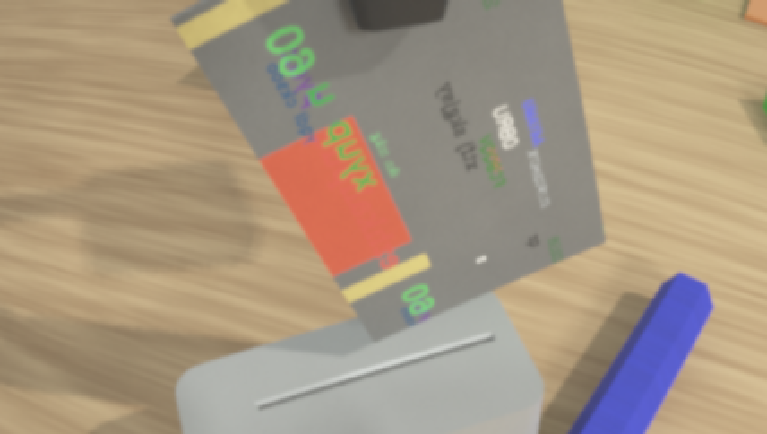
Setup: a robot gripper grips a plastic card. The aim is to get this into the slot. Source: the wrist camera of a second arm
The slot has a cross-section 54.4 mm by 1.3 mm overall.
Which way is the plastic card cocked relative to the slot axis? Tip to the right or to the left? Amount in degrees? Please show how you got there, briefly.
Tip at (490, 290)
50 mm back along its center line: (424, 116)
If it were straight, that would be at (497, 89)
The difference has a component of 75.5 px to the left
At about 6.05 px/mm, that's 75.5 / 6.05 = 12.5 mm
Its upper end leans asin(12.5 / 50) = 14° that way, so its tip points to the right
=> 14 deg right
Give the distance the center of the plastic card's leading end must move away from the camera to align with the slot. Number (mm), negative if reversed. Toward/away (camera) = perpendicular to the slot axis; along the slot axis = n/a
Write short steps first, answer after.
Tip at (490, 290), slot at (376, 370)
Gap along the axis ≈ 14.7 mm
Pushed straight in, it lands at (488, 335)
Its miss has a component of 30.4 px further from the camera
Scale that way ≈ 3.51 px/mm
Offset = 30.4 / 3.51 = 8.7 mm
=> -8.7
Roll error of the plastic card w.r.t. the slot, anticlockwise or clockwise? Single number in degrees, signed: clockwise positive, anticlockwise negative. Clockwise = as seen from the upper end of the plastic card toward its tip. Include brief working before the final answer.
Across its tip, its midline runs from (380, 339) to (599, 244)
Matched to the slot, that would run from (381, 342) to (597, 241)
So it's rolled about 2° clockwise
=> 2
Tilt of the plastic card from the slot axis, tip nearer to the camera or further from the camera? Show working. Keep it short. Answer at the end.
If it were straight, the plastic card would be seen about 43° from end-on
It's seen about 38° from end-on
Its upper end leans 43 - 38 = 5° nearer to the camera, so its tip points further from the camera
=> Further
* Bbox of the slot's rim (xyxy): [261, 335, 488, 407]
